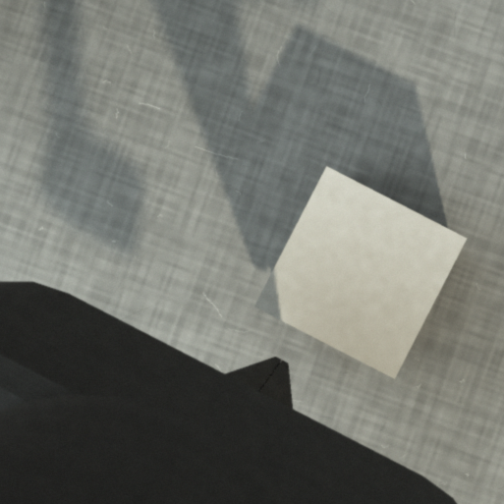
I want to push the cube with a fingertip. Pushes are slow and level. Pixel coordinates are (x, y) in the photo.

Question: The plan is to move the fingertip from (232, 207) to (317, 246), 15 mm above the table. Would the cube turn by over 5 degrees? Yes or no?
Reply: No

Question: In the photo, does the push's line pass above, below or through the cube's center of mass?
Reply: Through it

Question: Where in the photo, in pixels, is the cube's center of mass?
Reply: (362, 268)

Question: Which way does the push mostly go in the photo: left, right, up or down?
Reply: right
